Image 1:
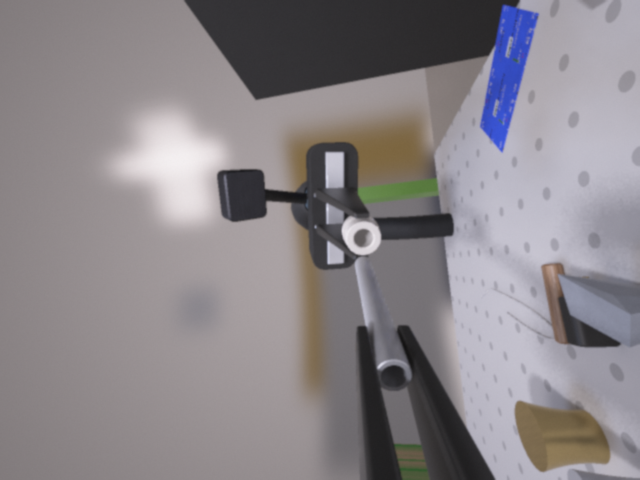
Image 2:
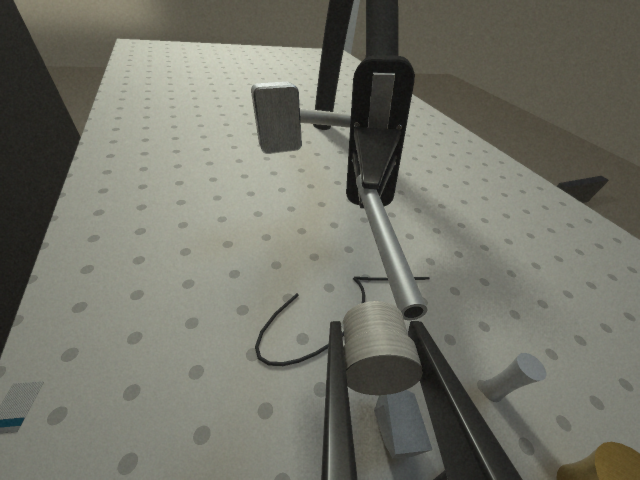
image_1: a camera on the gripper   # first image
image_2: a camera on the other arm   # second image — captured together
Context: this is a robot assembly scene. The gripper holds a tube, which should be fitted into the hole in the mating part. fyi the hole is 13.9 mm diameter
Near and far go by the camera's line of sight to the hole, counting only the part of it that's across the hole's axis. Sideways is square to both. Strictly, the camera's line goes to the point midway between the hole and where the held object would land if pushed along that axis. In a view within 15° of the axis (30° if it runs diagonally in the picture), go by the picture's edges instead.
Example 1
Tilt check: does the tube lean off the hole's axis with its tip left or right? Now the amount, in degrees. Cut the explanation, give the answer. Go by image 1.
Right, 1°

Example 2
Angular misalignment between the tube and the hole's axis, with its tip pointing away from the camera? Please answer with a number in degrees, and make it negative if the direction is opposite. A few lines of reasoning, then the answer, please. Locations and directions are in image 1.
If it were straight, the tube would be seen about 23° from end-on
It's seen about 18° from end-on
Its rear end leans 23 - 18 = 5° closer to the camera, so its tip points farther from the camera
So: 5

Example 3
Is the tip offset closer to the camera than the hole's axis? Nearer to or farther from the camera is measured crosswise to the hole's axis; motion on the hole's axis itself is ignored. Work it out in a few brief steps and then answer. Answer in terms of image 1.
Image 1: tip at (363, 264), hole at (363, 238)
Image 2: tip at (413, 312), hole at (372, 320)
Let g be the gap along the axis, d the offset away from image 1's camera, and s the offset to the right in image 1
s ≈ -7.4 mm
In image 1 it looks 16.2 mm out along the axis: 0.31 g + 0.95 d + 0.05 s = 16.2
In image 2 it looks 0.9 mm out along the axis: 0.8 g - 0.34 d - 0.49 s = 0.9
Solving: g = 3.5 mm, d = 16.3 mm
So: No

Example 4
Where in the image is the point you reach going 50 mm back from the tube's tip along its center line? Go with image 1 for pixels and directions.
(370, 292)

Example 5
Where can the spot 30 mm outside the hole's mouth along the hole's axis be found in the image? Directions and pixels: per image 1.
(370, 252)

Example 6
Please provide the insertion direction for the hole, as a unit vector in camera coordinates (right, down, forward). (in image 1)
[0.01, -0.29, 0.96]

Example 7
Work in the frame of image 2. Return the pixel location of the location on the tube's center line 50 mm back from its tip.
(385, 237)

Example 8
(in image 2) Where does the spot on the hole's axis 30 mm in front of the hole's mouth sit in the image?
(363, 270)

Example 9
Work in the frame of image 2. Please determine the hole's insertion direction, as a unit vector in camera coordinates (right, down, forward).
[0.00, 0.60, -0.80]

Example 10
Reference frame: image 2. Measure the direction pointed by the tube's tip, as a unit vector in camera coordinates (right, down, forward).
[0.07, 0.64, -0.76]

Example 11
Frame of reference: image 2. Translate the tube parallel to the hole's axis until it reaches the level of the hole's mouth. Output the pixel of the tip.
(415, 319)

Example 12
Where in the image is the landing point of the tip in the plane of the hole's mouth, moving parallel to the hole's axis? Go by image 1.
(362, 262)

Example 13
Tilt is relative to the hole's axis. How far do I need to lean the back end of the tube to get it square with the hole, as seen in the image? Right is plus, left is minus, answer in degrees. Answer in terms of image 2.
3°

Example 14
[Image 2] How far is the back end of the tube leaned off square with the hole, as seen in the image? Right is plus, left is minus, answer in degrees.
-3°

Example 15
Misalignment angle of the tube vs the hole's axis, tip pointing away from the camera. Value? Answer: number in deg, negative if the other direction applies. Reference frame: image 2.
4

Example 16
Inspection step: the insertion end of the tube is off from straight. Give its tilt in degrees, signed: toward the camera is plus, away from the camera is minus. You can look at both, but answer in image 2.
-4°
